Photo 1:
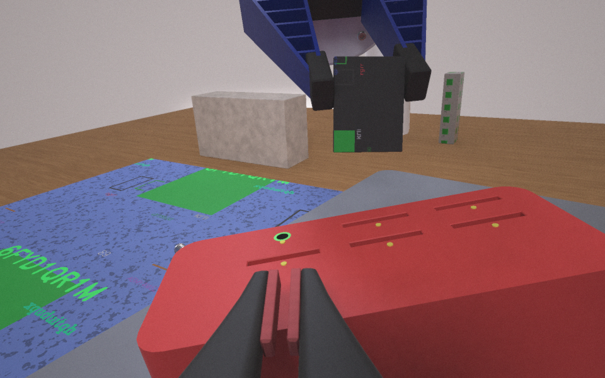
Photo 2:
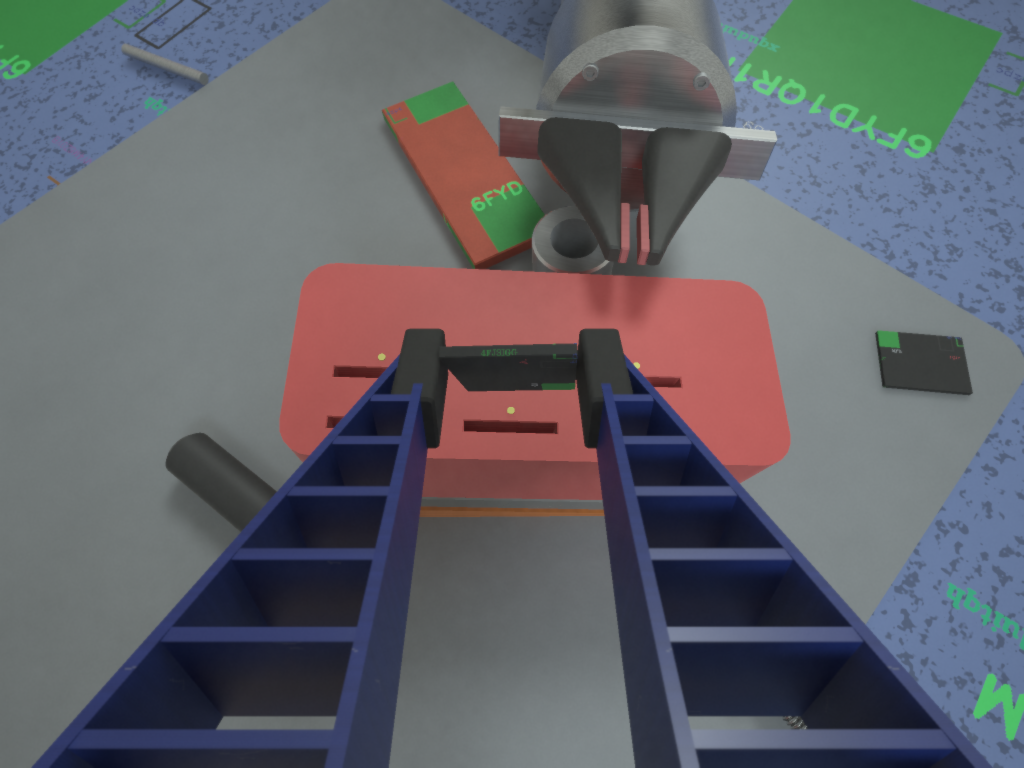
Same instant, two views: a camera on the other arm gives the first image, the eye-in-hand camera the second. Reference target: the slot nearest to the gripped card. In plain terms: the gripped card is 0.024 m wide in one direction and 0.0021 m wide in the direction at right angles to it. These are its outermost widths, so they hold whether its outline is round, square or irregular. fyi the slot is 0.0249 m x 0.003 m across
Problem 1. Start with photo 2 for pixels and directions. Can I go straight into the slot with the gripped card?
Not yet. Tilt the gripped card's back end 7° right and 14° to the far side, pivoting on its leading end. Then slide it straight in.

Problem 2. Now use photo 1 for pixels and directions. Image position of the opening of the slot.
(375, 219)

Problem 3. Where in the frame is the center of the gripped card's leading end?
(367, 152)

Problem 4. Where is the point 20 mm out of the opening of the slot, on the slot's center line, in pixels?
(370, 170)

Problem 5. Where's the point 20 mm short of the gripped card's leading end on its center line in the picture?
(368, 93)

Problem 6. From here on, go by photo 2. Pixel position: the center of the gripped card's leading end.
(521, 386)

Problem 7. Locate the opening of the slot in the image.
(510, 426)

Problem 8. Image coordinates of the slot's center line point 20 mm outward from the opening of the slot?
(517, 398)

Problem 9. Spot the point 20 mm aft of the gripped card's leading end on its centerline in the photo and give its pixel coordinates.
(513, 366)

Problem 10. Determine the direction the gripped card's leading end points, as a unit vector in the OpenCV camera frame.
[0.09, 0.20, 0.98]

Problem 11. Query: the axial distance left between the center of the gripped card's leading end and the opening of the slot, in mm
26.9 mm

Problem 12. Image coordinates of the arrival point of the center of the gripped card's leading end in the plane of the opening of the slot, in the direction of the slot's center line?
(512, 426)

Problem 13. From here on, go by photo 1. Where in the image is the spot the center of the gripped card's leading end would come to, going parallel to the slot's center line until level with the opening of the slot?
(374, 220)
